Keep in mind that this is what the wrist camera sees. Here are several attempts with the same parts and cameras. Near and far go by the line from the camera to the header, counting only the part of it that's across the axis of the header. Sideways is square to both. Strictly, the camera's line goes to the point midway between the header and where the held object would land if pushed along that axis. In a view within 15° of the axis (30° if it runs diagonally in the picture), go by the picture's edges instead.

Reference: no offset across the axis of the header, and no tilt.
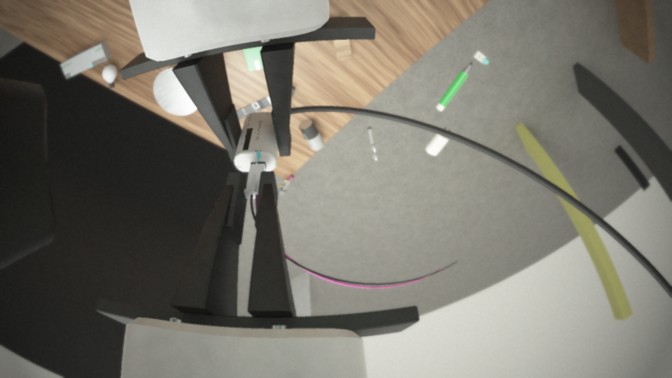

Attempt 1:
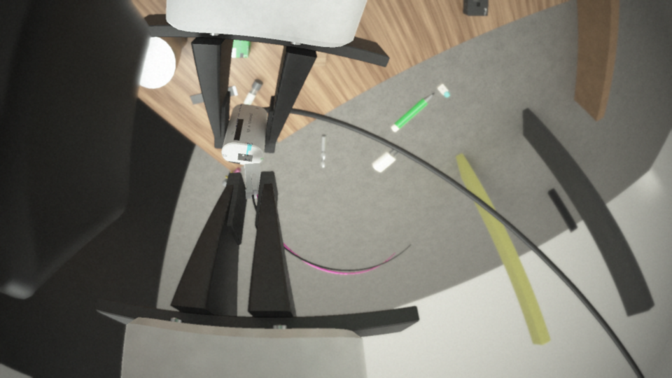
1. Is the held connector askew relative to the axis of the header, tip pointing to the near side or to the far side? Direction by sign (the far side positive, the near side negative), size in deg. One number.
0
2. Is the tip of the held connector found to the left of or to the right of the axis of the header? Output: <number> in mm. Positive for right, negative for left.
4.3
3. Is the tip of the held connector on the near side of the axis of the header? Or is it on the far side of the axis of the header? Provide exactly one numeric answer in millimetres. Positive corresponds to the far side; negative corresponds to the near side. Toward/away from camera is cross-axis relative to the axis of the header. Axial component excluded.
1.1
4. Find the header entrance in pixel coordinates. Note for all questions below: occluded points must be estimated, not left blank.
[245, 157]
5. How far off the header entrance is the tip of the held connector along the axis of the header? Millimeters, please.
4.7 mm

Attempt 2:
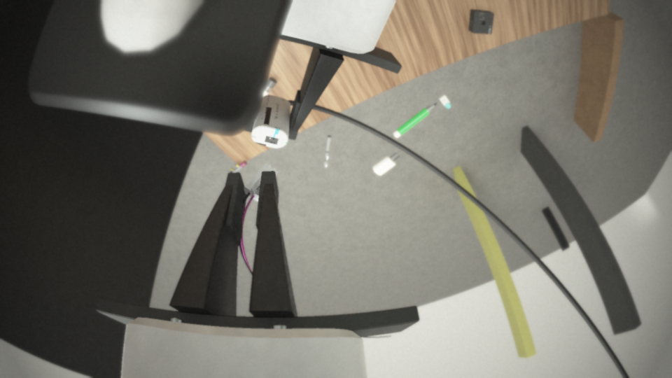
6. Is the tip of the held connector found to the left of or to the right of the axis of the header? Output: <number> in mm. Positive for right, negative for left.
1.7
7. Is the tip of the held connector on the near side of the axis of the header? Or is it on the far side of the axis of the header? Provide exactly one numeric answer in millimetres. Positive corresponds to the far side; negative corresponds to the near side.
-5.3
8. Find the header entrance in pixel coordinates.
[271, 140]
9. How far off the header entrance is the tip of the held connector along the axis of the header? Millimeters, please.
30.0 mm

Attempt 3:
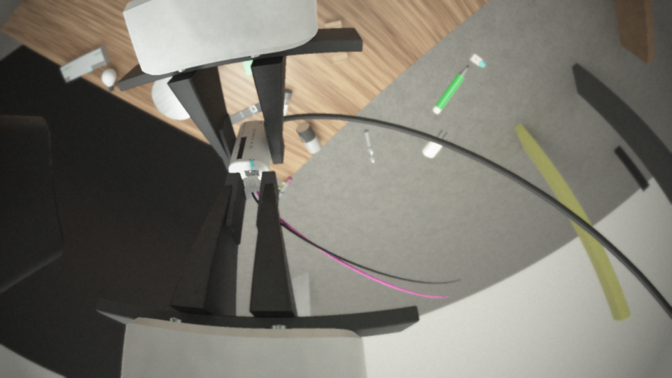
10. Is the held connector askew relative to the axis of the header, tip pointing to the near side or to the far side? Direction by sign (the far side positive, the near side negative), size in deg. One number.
33
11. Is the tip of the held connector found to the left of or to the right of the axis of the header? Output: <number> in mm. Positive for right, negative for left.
0.0
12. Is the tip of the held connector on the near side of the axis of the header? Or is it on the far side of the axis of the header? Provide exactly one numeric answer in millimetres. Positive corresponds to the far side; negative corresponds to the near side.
0.0
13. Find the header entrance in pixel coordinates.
[252, 173]
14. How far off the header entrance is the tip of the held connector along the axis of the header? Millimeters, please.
5.3 mm

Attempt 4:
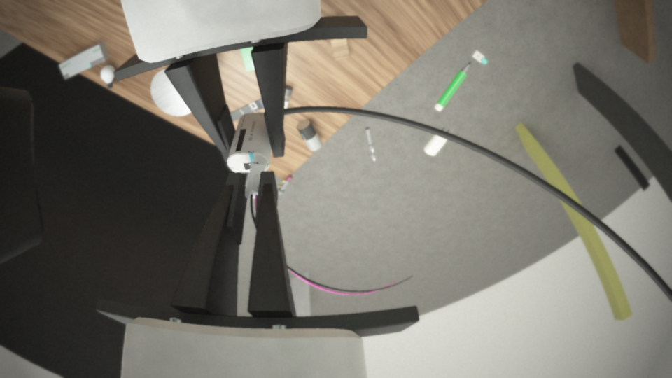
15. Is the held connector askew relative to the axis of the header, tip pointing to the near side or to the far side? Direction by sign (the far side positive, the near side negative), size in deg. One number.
-1
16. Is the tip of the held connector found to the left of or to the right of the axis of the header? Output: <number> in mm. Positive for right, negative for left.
3.5
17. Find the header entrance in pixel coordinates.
[251, 166]
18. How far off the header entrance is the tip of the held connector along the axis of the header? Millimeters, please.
0.2 mm

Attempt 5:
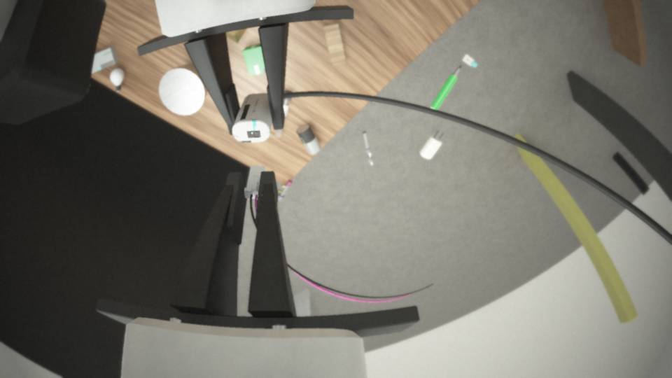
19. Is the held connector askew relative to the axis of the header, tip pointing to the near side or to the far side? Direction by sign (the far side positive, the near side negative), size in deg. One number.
0
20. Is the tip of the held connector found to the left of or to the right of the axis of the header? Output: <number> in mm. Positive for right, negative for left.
6.9
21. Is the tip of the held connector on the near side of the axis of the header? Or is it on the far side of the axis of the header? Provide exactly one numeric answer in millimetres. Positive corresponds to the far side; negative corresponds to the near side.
3.8
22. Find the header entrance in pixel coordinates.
[253, 134]
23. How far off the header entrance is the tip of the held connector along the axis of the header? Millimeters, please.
25.0 mm

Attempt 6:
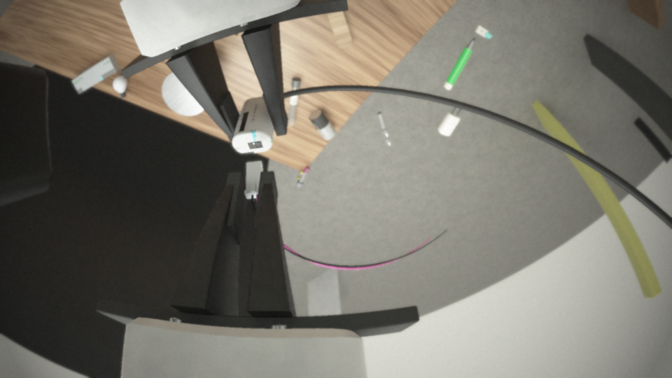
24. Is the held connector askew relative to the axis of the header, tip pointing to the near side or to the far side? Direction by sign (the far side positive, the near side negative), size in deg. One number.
-6
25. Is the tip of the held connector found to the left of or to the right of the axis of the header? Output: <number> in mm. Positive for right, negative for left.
1.5
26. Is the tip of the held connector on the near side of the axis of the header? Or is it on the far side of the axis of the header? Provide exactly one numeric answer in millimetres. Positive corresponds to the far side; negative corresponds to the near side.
1.1
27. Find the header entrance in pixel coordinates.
[255, 145]
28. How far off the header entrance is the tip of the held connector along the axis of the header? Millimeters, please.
13.6 mm

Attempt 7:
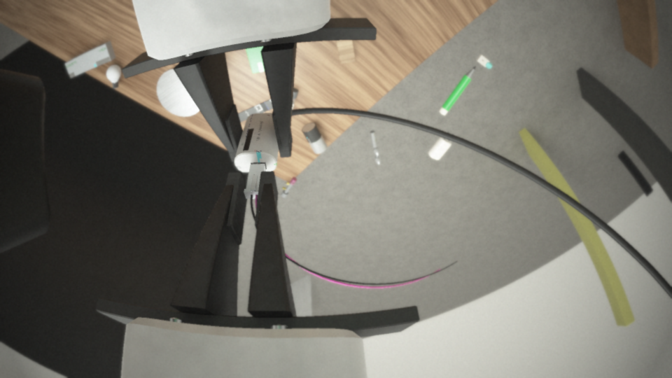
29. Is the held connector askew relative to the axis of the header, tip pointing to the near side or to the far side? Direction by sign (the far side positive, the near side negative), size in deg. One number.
-1
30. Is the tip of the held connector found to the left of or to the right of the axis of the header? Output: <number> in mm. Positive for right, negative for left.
-0.2
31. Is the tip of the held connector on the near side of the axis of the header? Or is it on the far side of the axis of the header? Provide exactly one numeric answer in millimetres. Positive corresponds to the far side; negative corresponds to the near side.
0.1
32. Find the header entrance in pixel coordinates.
[258, 165]
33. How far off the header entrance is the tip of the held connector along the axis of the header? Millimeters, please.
0.7 mm
